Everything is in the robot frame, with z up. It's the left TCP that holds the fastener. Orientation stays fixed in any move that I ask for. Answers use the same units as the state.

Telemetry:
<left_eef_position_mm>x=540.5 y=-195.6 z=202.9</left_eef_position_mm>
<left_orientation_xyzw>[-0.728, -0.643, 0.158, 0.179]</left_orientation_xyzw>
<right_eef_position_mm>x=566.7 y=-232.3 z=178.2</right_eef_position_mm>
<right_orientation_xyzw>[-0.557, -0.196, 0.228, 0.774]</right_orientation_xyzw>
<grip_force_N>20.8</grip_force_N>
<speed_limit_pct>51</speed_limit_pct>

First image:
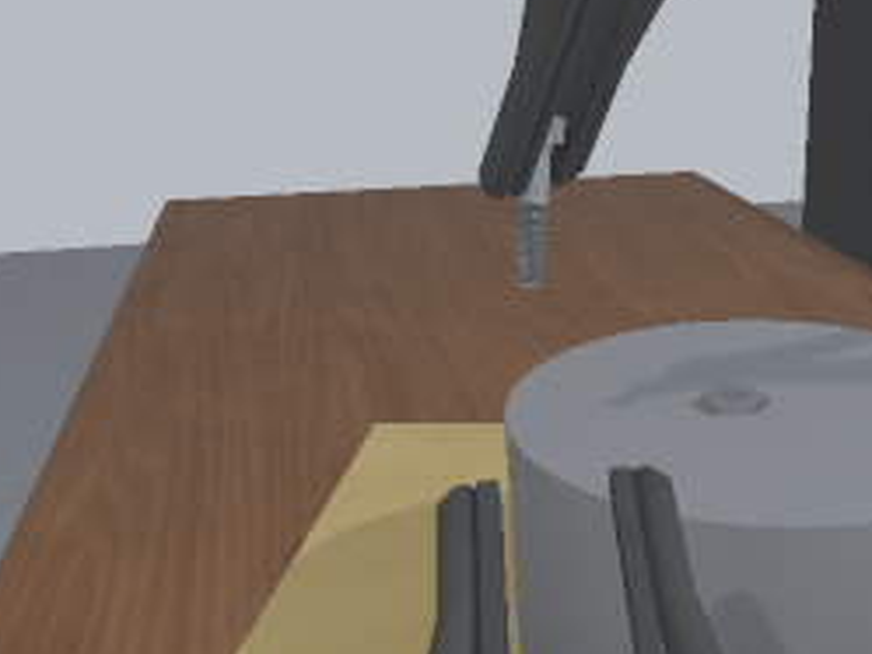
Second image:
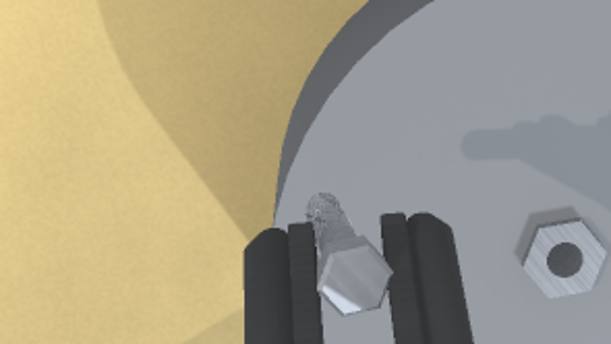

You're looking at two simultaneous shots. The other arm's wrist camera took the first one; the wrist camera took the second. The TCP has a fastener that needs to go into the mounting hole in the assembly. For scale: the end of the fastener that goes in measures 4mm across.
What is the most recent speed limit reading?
51%
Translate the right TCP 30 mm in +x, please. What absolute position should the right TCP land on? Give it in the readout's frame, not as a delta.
x=596.7 y=-232.3 z=178.2
